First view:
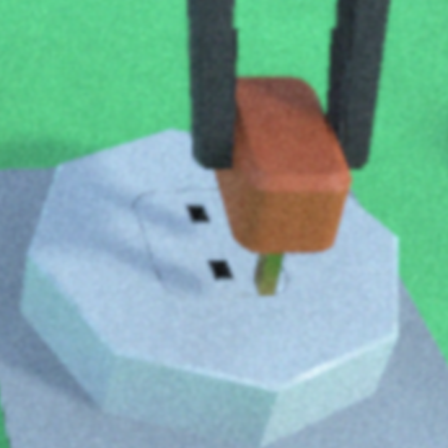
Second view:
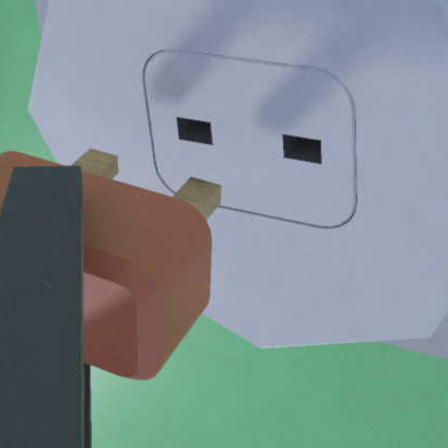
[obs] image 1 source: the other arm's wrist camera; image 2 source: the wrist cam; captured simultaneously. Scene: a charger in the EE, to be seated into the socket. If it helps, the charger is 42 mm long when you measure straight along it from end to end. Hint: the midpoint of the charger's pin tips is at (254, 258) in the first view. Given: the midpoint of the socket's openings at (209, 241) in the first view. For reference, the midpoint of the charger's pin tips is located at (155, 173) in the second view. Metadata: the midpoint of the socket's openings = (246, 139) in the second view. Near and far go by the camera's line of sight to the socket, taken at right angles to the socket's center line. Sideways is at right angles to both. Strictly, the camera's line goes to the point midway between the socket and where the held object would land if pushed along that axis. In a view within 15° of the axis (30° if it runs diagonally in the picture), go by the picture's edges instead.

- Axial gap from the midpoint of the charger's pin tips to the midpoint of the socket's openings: 8.2 mm
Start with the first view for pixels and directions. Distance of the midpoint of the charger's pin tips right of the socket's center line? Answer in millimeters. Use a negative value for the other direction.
12.2
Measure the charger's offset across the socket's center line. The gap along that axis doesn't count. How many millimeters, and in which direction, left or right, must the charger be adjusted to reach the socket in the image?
12.2 mm, left
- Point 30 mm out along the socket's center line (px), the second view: (172, 228)
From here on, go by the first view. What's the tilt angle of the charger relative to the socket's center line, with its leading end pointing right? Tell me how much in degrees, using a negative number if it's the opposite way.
3
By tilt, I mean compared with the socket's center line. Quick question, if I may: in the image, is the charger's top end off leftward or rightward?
It is off 3° leftward.
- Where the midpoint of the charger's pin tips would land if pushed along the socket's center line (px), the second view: (174, 152)
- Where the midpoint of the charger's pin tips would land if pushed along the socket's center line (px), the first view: (247, 282)
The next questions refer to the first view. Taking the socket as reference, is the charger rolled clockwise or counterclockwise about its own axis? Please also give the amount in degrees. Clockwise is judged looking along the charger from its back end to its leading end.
Clockwise, 6 degrees
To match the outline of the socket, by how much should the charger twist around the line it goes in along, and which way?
Anticlockwise, 6°.
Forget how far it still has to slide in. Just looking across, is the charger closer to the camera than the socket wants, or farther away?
closer
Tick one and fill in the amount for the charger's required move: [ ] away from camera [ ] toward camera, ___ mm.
Away from camera, 11.8 mm
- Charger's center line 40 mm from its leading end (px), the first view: (283, 129)
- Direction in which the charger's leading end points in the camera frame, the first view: [-0.05, 0.77, 0.64]
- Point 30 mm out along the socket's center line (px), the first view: (231, 151)
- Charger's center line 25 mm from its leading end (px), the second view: (87, 243)
